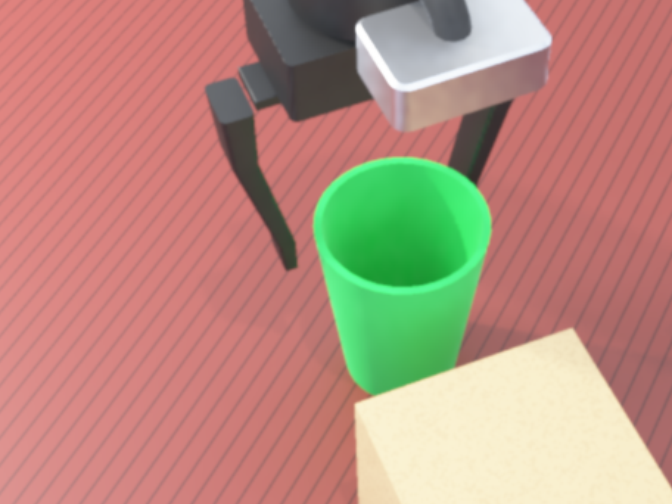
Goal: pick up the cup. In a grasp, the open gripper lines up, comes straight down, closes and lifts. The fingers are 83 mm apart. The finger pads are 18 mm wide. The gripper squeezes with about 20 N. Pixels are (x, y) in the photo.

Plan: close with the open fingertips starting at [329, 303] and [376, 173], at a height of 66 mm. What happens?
A finger hits the cup on the way in.
